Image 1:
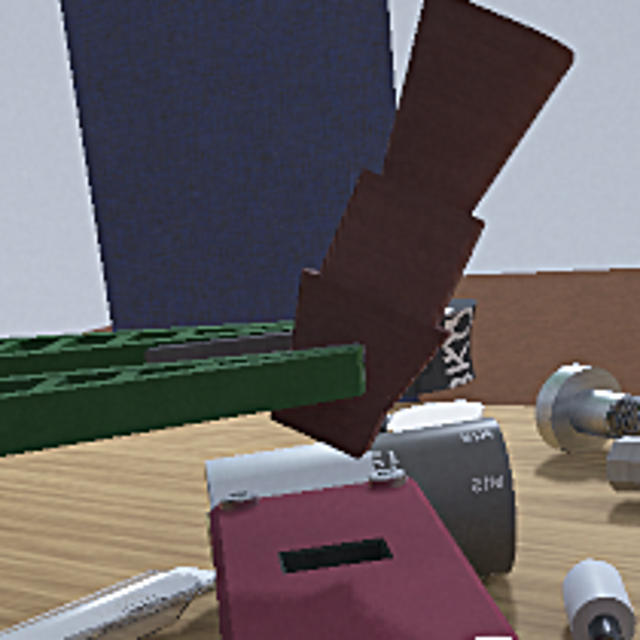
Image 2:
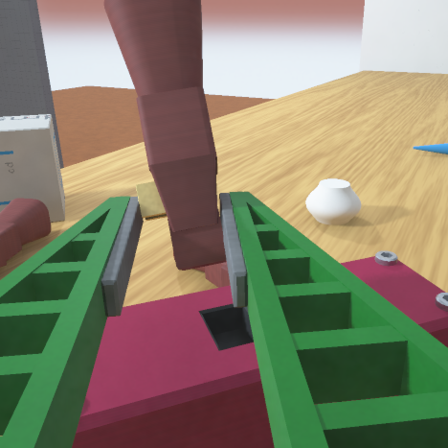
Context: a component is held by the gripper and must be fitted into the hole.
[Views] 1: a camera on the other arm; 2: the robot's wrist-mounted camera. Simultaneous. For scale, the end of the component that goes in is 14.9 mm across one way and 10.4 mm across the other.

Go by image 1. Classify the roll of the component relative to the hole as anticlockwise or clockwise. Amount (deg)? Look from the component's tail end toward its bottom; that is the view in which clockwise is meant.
15° clockwise

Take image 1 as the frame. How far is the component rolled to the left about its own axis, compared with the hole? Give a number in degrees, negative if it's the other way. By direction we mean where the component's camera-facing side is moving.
+15

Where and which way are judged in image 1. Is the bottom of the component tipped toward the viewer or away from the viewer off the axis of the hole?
toward

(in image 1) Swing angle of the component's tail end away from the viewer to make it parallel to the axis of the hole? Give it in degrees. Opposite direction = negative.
-3

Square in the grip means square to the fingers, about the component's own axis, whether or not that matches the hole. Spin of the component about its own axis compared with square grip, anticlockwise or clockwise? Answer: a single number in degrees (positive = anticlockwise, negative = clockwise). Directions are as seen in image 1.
-2

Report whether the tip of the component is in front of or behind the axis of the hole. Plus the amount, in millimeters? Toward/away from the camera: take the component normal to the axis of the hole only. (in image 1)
6.1 mm behind

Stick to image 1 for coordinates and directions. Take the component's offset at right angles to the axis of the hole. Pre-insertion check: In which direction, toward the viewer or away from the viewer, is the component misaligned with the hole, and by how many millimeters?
Away from the viewer, 6.1 mm

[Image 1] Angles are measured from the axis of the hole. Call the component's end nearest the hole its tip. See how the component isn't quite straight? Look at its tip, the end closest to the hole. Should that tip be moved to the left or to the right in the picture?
Right

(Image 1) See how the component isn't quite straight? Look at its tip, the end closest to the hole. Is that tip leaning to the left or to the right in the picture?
Left
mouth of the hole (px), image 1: (334, 555)
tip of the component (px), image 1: (319, 436)
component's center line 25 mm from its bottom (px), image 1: (392, 271)
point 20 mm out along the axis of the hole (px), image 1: (319, 420)
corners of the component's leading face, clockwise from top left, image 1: (270, 419), (281, 414), (365, 453), (358, 459)
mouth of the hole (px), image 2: (232, 323)
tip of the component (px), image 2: (204, 265)
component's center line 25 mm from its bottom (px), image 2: (182, 153)
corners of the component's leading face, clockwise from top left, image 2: (178, 269), (227, 259), (226, 262), (183, 270)
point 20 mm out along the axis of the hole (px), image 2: (230, 246)
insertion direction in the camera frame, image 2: [0.00, 0.92, 0.39]
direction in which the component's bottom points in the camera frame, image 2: [0.20, 0.97, -0.10]
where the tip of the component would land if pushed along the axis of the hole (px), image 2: (207, 329)
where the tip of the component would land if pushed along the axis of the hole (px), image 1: (330, 544)
